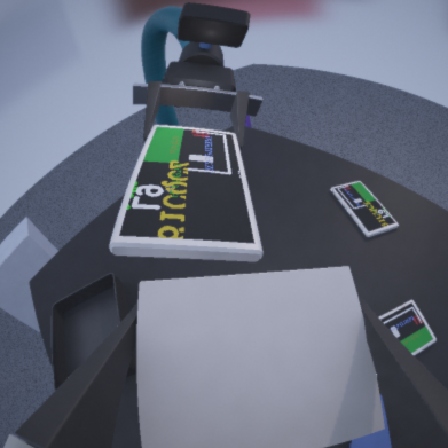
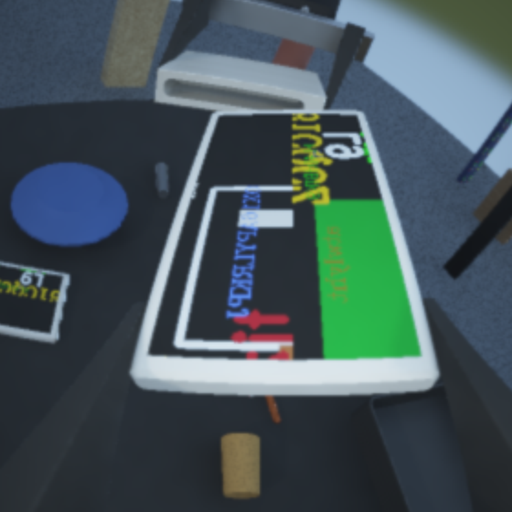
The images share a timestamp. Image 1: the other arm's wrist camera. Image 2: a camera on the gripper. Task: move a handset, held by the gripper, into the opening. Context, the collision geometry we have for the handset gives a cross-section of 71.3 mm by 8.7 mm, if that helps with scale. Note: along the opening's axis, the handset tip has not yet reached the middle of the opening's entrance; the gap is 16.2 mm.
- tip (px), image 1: [186, 254]
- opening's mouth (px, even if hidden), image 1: [253, 282]
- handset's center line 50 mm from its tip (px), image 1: [189, 188]
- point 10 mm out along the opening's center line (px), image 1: [250, 261]
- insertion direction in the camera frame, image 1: [0.11, 0.88, -0.45]
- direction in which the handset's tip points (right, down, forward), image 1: [0.14, 0.80, -0.58]
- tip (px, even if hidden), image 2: [288, 117]
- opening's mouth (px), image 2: [233, 96]
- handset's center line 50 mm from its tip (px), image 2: [286, 176]
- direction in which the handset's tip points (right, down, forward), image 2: [0.01, -0.69, 0.73]
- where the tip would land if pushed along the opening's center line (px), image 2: [287, 108]
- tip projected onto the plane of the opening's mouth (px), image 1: [186, 287]
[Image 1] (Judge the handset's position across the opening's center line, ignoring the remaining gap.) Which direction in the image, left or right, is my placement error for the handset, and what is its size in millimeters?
Left, 27.8 mm
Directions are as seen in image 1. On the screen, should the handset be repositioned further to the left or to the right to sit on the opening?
It should be repositioned further to the right.
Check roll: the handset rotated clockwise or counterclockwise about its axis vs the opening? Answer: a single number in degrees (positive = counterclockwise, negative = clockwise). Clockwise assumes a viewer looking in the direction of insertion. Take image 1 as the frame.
12
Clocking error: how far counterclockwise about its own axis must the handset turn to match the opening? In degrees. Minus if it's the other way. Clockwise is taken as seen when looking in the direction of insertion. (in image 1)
-12
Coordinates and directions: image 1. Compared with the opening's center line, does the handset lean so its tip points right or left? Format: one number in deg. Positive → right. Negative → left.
1
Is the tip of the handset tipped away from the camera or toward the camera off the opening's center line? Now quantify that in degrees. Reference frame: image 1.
toward, 9 degrees
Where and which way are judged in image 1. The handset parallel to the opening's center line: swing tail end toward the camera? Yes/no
yes
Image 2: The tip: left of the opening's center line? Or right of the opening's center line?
right
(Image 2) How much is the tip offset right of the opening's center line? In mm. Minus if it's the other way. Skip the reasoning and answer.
27.1
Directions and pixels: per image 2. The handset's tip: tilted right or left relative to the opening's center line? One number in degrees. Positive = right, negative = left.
1
